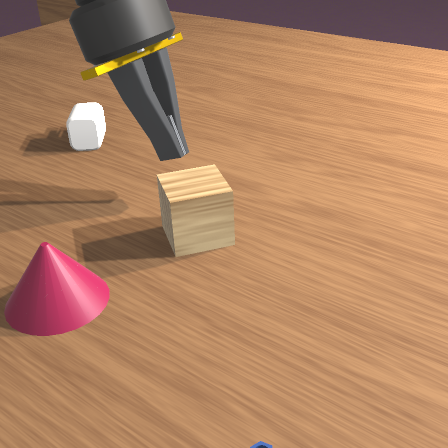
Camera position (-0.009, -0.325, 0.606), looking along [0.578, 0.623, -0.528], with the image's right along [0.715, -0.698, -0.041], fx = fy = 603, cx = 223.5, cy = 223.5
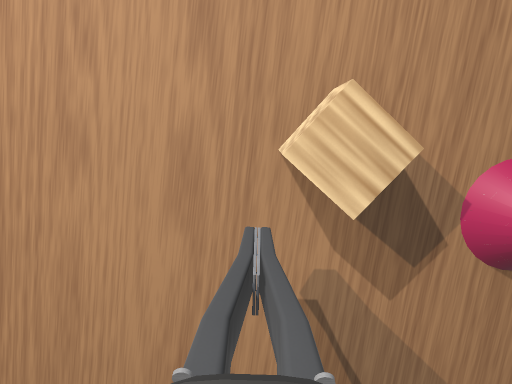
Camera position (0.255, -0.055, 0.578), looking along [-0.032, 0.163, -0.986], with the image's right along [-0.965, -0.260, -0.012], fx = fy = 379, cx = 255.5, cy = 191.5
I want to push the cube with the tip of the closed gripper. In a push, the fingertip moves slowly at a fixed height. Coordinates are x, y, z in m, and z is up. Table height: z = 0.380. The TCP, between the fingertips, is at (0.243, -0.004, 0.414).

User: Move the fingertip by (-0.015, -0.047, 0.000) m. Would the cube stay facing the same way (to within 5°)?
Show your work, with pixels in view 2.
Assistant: The push goes from (257, 246) to (318, 154).
In view 2, it goes mostly up.
The center of mass is at (342, 148). Projected to the push's height, it's at (349, 150).
The push's line passes left of the center of mass.
Pushing up, left of the center of mass, turns it clockwise.
Answer: No

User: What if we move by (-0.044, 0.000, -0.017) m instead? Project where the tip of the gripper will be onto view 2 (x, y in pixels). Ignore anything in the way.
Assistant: (342, 258)

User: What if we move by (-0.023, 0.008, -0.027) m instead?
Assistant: (296, 257)

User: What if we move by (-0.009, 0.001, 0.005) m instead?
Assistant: (275, 257)

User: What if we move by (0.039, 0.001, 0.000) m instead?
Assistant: (172, 226)

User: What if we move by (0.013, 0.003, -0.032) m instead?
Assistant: (232, 227)

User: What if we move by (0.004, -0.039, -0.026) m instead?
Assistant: (270, 157)

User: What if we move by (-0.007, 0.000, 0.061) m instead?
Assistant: (280, 318)
